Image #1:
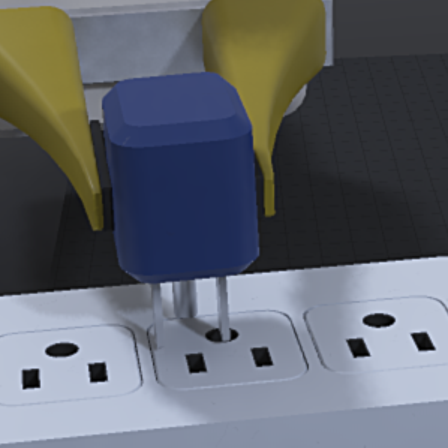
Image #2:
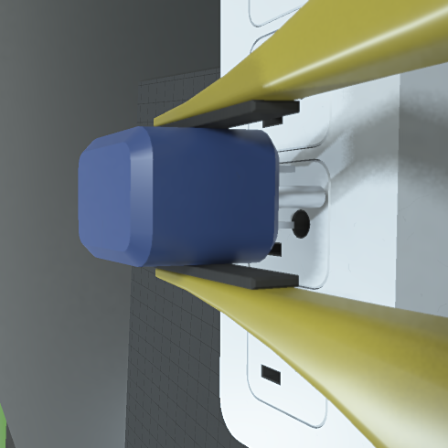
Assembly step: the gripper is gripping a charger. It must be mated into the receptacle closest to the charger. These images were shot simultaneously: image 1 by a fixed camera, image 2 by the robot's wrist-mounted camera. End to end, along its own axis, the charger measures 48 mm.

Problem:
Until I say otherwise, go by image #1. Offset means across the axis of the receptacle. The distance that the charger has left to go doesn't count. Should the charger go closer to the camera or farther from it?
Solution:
Closer
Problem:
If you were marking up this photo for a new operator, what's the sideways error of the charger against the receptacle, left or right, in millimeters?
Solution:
Left, 6.9 mm
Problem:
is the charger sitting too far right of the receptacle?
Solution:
no
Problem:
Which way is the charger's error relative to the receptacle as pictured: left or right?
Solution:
Left
